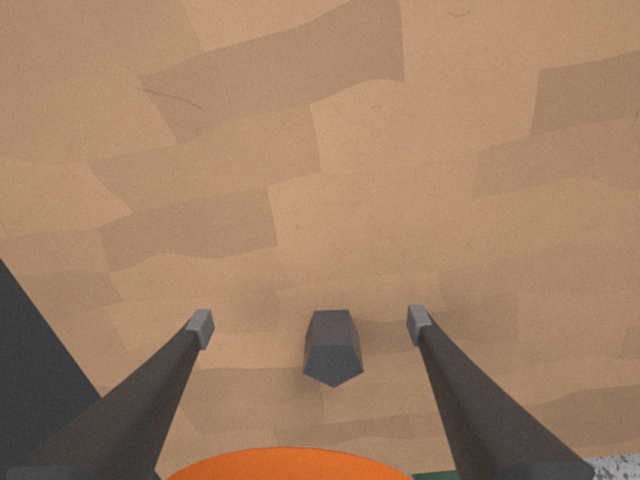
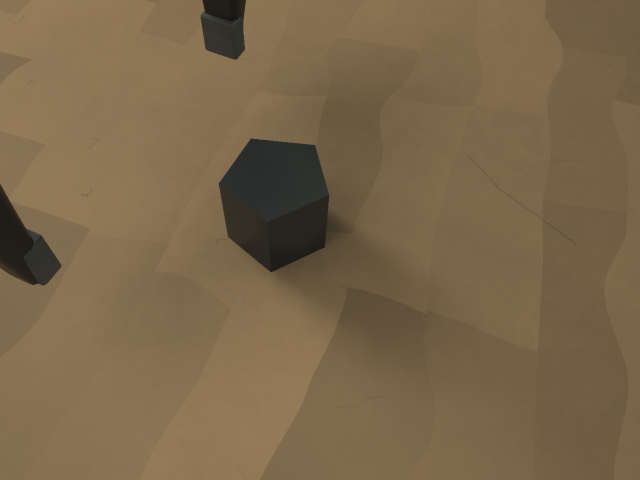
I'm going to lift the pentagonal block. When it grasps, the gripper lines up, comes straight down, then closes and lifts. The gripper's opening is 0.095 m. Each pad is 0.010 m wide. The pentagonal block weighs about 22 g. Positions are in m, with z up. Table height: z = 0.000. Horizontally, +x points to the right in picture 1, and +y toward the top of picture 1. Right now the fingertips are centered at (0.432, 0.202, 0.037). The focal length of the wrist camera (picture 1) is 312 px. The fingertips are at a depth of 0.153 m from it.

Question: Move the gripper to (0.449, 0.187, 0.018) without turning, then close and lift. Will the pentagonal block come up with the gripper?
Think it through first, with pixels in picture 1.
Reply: Open fingertips: (257, 316) and (425, 313)
Their height above the table: 0.018 m
Way in: clear.
Between the pads: nothing. They close 0.005 m to the side of it.
Answer: No
